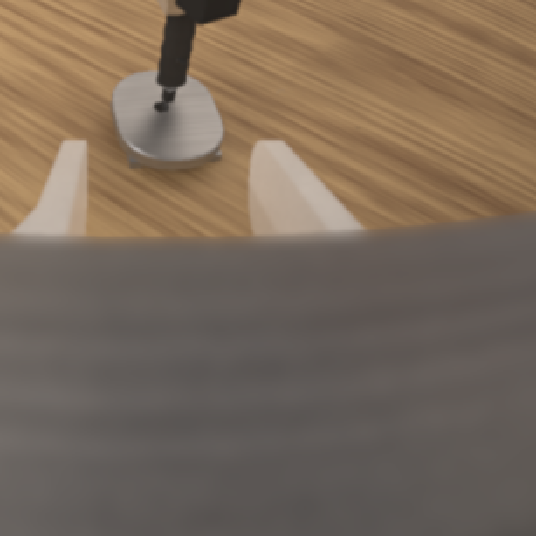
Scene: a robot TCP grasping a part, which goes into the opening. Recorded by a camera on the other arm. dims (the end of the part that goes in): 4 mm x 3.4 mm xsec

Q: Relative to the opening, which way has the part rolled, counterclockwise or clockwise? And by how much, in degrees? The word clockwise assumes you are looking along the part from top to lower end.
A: Can't tell exactly from this view: somewhere between 27 degrees clockwise and 13 degrees counterclockwise. I'd look again from closer, or from another side.
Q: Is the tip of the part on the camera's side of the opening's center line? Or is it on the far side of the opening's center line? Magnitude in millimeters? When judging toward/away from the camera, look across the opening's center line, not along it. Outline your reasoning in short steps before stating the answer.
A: Lower end at x=168, y=98, opening at x=161, y=106
Gap along the axis ≈ 0.6 mm
Pushed straight in, it lands at x=167, y=100
Its miss has a component of 7.7 px away from the camera
Scale that way ≈ 2.54 px/mm
Offset = 7.7 / 2.54 = 3.0 mm
Answer: 3.0 mm to the far side
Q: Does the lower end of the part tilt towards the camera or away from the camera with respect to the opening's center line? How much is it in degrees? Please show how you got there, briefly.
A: If it were straight, the part would be seen about 49° from end-on
It's seen about 49° from end-on
Its top leans 49 - 49 = 0°
Answer: 0 degrees
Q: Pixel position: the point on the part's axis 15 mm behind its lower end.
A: x=176, y=52
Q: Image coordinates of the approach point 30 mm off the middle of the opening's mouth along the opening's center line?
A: x=177, y=8
